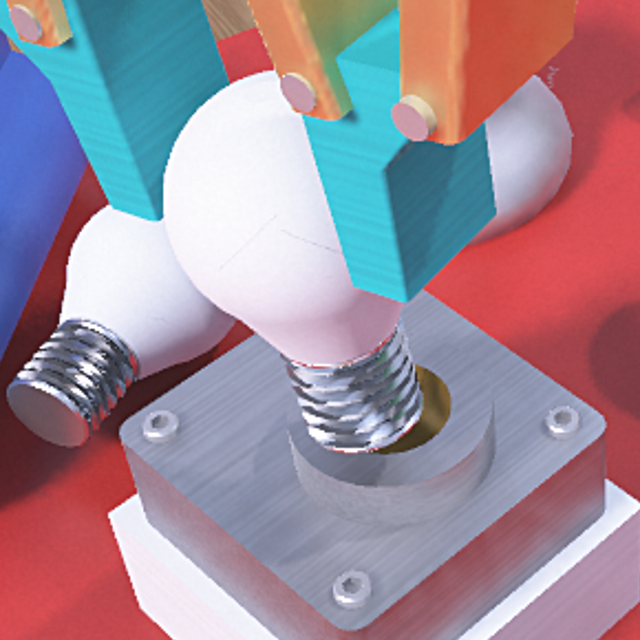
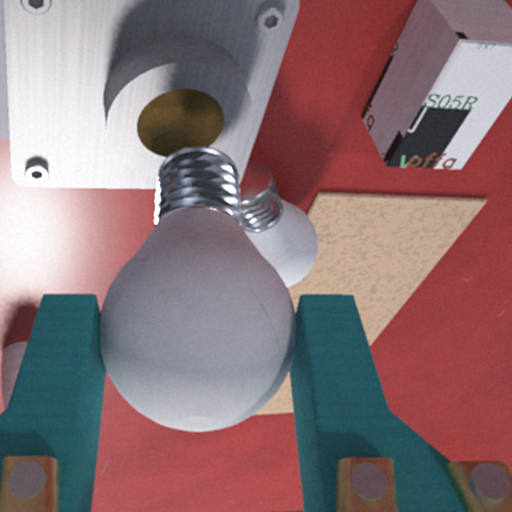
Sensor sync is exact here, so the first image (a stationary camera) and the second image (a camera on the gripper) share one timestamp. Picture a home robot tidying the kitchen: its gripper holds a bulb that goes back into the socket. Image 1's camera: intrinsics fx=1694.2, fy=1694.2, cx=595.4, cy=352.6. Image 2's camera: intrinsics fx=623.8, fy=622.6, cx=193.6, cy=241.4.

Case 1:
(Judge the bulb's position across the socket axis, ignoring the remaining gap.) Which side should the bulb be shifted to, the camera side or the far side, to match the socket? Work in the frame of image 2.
The camera side, 7.8 mm.
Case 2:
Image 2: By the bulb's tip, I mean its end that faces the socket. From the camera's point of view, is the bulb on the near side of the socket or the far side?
The far side.
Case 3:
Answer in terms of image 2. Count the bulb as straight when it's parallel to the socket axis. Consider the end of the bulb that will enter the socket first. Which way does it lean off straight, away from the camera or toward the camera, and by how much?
Away from the camera, 2°
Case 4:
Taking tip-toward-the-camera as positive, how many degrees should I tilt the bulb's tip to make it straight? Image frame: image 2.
2 degrees
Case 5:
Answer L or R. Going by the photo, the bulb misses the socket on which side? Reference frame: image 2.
R
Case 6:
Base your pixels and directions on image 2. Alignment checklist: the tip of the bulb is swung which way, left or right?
right
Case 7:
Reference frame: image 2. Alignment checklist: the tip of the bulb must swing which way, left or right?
left
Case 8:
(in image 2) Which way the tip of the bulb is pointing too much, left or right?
It points too much to the right.
